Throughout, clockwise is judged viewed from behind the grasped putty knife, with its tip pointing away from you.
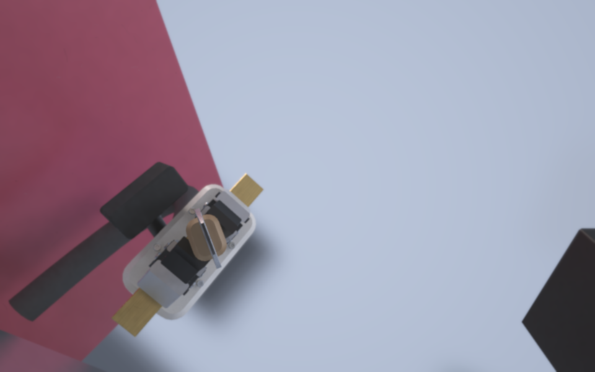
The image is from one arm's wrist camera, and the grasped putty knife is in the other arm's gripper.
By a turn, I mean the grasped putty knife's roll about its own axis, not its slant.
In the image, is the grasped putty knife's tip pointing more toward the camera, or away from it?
toward
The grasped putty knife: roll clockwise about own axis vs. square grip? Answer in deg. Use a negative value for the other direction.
-28
